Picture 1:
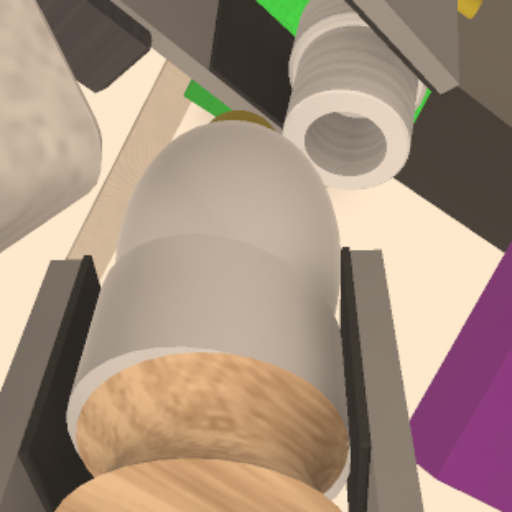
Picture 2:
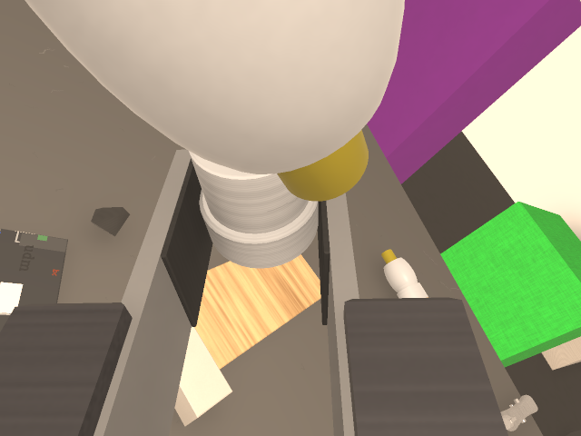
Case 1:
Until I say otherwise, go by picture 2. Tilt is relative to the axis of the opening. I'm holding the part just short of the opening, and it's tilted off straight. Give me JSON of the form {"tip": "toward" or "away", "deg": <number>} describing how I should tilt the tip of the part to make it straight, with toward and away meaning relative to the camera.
{"tip": "toward", "deg": 4}

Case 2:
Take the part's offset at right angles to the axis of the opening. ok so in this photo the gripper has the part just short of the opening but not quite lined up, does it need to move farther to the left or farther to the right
farther to the left

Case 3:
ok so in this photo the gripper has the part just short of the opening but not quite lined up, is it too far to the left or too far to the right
too far to the right

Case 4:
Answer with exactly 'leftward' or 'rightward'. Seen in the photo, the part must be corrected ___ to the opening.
leftward

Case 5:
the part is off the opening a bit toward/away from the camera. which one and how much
toward, 11 mm

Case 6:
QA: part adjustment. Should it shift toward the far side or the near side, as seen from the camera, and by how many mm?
Far side, 11 mm

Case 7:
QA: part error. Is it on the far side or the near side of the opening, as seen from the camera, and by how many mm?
Near side, 11 mm

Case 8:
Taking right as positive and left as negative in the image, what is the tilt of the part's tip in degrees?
19°

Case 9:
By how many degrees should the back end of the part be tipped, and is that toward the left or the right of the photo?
19°, toward the right.
